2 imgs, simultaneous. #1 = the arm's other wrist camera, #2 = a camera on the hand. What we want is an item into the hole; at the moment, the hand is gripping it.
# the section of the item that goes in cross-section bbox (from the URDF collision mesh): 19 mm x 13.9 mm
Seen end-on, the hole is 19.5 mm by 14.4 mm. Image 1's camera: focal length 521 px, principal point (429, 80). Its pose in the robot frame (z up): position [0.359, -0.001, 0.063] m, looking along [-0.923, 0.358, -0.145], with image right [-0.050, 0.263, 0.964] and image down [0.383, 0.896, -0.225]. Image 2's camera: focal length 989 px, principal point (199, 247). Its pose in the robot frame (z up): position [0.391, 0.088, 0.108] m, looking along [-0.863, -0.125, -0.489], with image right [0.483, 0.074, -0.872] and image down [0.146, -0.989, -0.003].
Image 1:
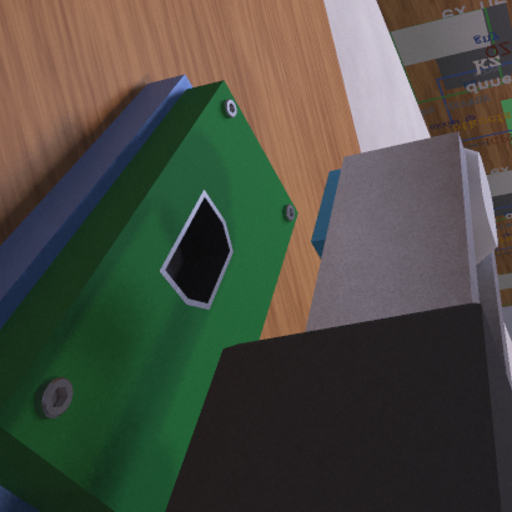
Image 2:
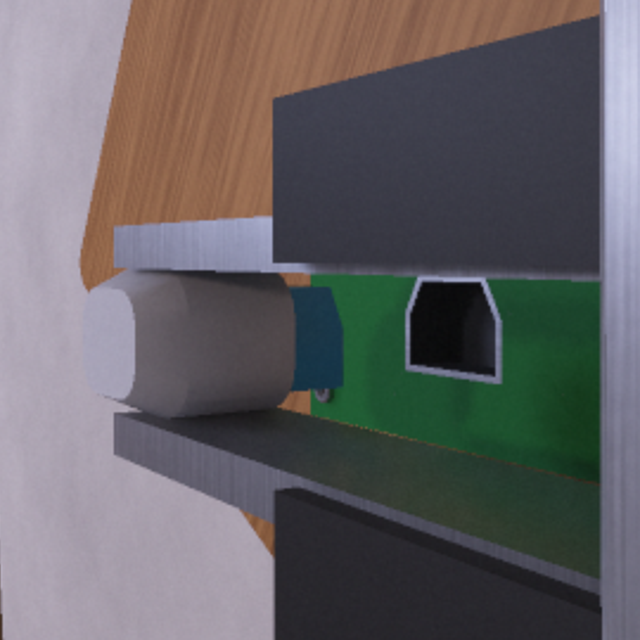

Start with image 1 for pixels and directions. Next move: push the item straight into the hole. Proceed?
Yes. It's lined up and straight, so slide it straight in.
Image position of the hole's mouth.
(203, 253)
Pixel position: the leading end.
(332, 228)
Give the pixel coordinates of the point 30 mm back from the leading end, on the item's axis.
(478, 199)
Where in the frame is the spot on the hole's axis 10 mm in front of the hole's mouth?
(247, 245)
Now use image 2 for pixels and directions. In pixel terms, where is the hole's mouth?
(450, 326)
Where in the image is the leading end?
(304, 332)
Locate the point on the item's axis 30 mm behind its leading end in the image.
(119, 341)
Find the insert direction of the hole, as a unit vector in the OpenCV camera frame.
[0.87, 0.00, 0.49]
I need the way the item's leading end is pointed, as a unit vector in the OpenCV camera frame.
[0.87, 0.00, 0.49]
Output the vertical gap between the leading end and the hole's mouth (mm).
28.9 mm
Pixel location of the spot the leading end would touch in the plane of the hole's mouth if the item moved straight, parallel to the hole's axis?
(450, 326)
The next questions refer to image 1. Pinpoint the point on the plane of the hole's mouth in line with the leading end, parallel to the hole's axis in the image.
(203, 253)
